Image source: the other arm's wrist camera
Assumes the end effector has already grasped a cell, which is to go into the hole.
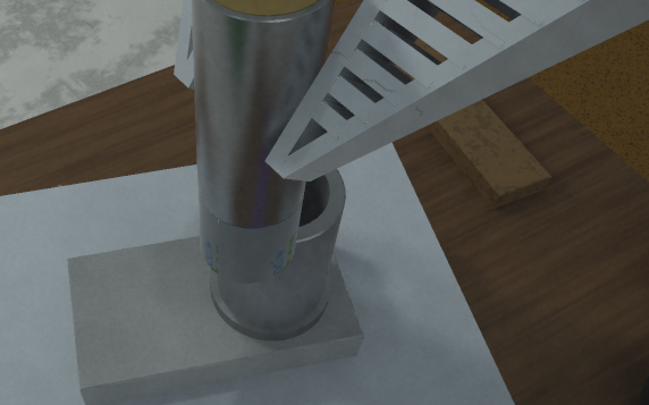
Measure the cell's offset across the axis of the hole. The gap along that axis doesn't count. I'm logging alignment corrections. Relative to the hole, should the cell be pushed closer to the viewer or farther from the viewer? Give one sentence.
It should be pushed farther from the viewer.
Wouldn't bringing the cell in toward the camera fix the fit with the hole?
No
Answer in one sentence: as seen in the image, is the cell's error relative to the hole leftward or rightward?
Its error is leftward.
